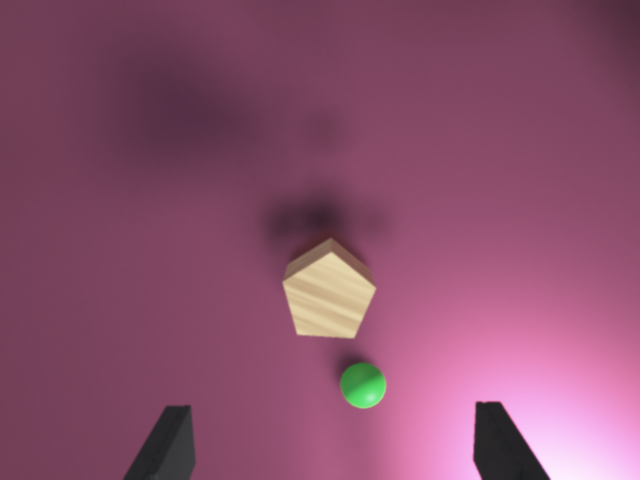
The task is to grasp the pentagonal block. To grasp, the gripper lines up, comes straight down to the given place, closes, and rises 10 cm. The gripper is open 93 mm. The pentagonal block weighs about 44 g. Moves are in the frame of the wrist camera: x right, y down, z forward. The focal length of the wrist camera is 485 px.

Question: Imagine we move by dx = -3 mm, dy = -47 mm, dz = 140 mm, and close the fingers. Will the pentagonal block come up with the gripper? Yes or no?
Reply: Yes
